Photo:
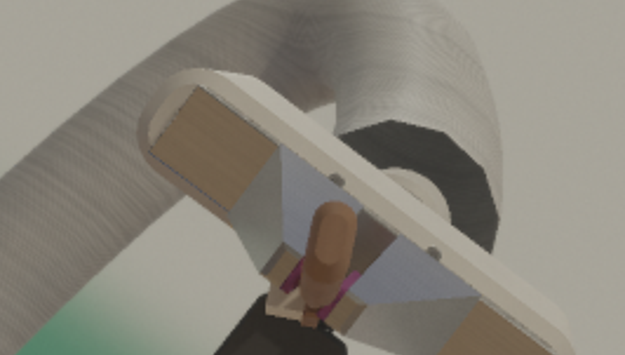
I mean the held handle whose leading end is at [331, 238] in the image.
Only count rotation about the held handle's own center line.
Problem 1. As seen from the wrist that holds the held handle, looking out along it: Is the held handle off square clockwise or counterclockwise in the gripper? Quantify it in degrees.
clockwise, 26°
